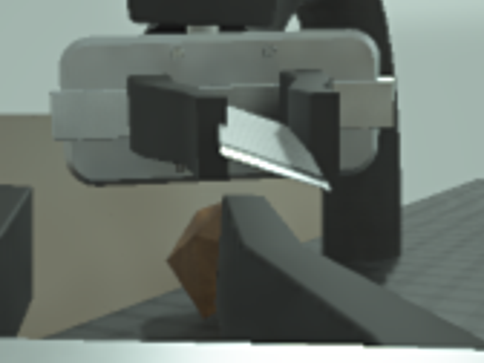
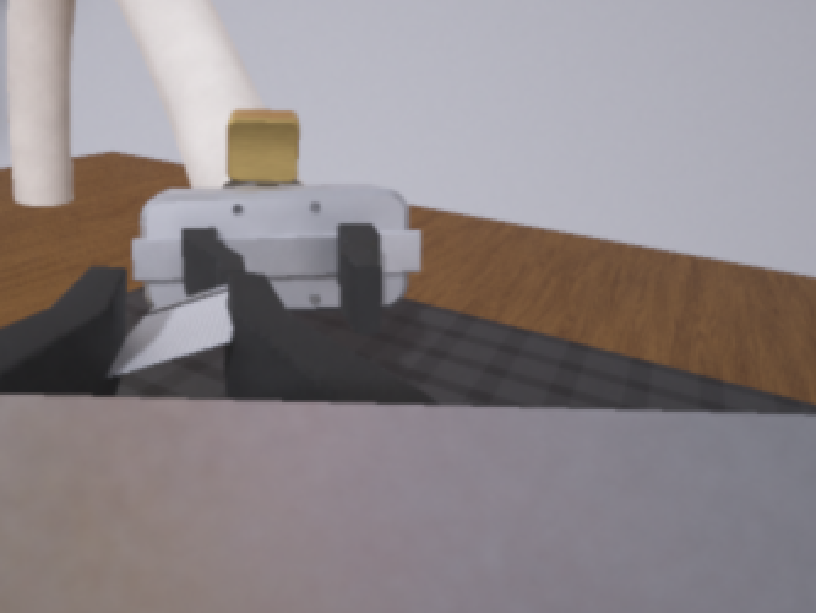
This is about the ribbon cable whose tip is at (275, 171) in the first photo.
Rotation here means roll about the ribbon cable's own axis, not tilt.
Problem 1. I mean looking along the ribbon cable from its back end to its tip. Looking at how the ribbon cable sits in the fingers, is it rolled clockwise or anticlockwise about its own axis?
anticlockwise
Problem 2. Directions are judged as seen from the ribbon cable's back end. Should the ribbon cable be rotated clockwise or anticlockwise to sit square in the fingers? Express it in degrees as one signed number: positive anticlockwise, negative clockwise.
-20
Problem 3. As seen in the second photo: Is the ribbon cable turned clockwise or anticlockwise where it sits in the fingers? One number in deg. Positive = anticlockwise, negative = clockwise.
20
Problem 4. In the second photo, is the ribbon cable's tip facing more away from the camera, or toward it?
away
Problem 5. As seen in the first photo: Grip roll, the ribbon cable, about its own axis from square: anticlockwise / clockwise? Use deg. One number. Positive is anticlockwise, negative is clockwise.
-20
